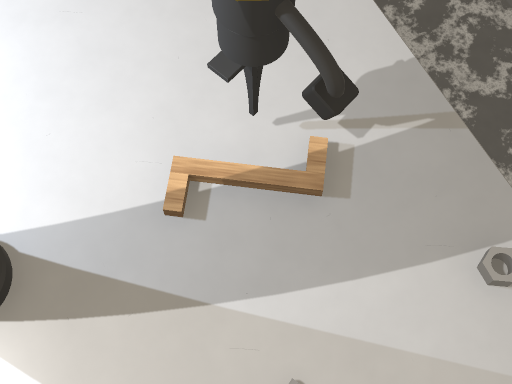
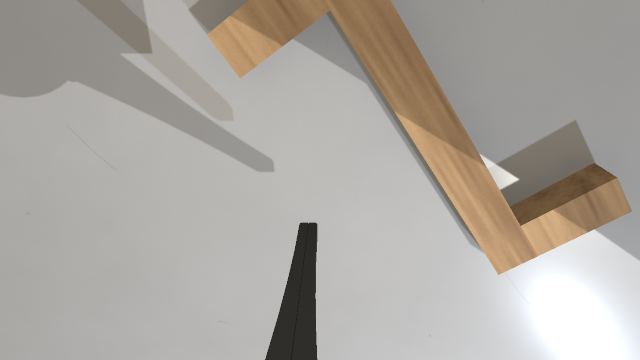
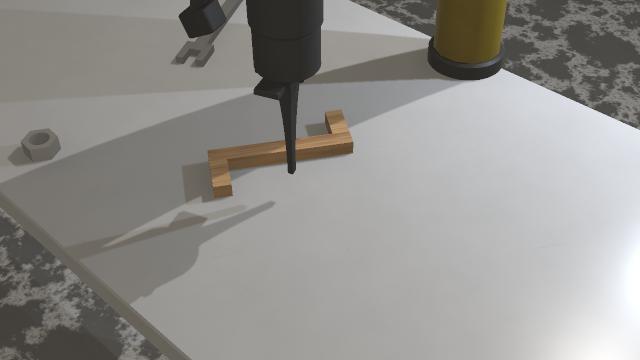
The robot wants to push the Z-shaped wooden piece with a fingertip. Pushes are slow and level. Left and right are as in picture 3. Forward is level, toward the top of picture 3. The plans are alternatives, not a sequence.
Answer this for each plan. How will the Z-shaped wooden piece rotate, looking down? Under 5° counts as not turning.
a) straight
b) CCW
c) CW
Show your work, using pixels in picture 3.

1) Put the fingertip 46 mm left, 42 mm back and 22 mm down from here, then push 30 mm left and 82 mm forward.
Center of mass: (281, 151)
Path: (242, 220) to (218, 163)
Looking along the push, its line passes 64 mm left of the center of mass.
Pushing on the left turns it clockwise.
Answer: c

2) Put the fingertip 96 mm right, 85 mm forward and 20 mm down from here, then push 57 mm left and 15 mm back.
Center of mass: (281, 151)
Path: (386, 133) to (332, 142)
The line of the push goes through the center of mass.
That leaves almost no lever to turn it.
Answer: a

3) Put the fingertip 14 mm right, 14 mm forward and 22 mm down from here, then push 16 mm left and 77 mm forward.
Center of mass: (281, 151)
Path: (307, 179) to (293, 132)
Looking along the push, its line passes 19 mm right of the center of mass.
Pushing on the right turns it counterclockwise.
Answer: b

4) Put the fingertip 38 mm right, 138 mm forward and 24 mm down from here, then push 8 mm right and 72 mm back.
Center of mass: (281, 151)
Path: (330, 106) to (338, 147)
Looking along the push, its line passes 60 mm left of the center of mass.
Pushing on the left turns it clockwise.
Answer: c

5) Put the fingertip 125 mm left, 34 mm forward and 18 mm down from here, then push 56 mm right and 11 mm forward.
Center of mass: (281, 151)
Path: (168, 164) to (225, 156)
The line of the push goes through the center of mass.
That leaves almost no lever to turn it.
Answer: a

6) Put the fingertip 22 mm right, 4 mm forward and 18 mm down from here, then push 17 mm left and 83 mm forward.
Center of mass: (281, 151)
Path: (315, 183) to (299, 131)
Looking along the push, its line passes 24 mm right of the center of mass.
Pushing on the right turns it counterclockwise.
Answer: b
